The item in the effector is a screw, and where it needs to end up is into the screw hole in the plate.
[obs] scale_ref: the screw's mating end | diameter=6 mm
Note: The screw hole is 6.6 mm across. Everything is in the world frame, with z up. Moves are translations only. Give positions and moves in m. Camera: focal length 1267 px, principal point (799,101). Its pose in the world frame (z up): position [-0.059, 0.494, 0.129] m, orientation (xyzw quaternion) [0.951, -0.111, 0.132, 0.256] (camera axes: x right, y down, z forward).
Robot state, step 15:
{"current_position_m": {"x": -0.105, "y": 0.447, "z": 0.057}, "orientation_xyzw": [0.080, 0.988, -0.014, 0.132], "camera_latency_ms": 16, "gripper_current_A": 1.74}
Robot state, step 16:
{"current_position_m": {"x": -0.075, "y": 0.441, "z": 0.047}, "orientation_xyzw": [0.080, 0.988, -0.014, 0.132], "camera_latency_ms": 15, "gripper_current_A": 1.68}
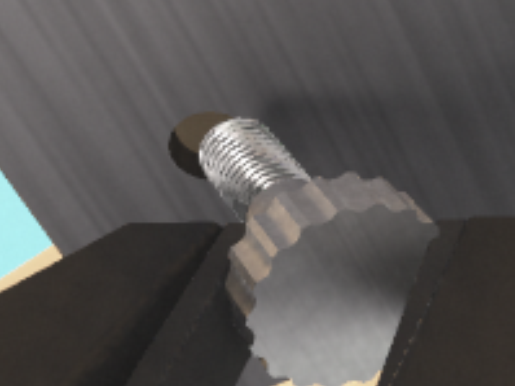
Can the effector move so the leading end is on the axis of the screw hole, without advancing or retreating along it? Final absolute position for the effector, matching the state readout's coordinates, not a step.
{"x": -0.078, "y": 0.440, "z": 0.047}
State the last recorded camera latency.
15 ms
